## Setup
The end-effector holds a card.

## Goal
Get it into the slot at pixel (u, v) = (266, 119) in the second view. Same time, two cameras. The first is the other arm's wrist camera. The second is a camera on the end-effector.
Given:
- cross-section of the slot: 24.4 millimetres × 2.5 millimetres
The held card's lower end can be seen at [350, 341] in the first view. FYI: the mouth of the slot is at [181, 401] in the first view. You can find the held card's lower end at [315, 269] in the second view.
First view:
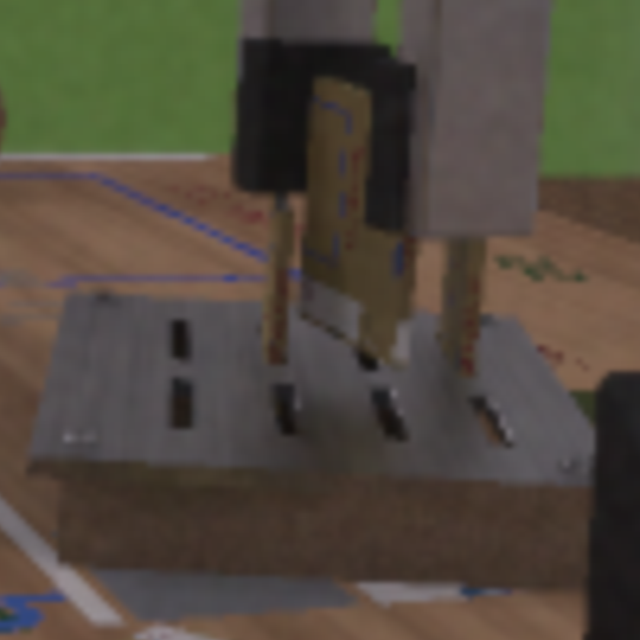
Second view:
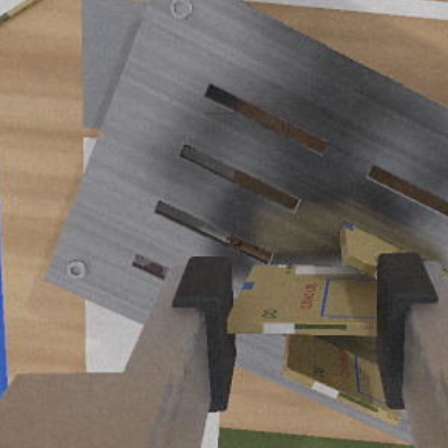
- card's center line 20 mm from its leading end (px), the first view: [362, 188]
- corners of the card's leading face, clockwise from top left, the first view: [296, 316], [310, 315], [407, 368], [393, 369]
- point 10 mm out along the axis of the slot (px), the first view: [186, 318]
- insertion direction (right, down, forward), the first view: [-0.05, 0.95, 0.32]
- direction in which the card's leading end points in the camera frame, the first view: [-0.05, 0.92, 0.38]
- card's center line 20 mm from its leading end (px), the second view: [306, 303]
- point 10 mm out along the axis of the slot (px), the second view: [262, 128]
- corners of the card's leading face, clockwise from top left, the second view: [253, 264], [376, 265], [376, 275], [254, 274]
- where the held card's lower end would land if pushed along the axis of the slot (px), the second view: [315, 263]
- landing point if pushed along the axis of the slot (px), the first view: [348, 371]

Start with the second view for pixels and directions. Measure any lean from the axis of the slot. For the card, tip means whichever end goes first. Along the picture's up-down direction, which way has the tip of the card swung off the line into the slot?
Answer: Downward

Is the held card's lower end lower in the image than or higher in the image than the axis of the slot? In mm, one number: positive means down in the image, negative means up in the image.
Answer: 28.1

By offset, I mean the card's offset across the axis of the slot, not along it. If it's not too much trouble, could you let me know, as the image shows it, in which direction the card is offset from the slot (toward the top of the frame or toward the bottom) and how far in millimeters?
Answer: Toward the bottom of the frame, 28.1 mm

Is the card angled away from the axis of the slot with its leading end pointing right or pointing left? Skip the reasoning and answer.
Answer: right

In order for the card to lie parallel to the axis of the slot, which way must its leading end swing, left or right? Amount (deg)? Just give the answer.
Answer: 4 deg left

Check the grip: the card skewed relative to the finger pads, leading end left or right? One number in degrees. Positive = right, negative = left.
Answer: 5

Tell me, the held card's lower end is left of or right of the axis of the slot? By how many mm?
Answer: 9.4 mm right

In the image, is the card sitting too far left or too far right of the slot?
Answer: Right

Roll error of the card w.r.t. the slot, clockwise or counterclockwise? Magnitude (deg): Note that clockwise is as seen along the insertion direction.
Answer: 27 deg counterclockwise

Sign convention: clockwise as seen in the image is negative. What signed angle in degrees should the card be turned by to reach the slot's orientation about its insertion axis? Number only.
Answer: -27

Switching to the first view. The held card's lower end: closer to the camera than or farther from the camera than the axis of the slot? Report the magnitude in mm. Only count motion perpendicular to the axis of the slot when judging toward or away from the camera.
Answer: 21.8 mm farther

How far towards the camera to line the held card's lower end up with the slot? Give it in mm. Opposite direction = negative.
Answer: 21.8
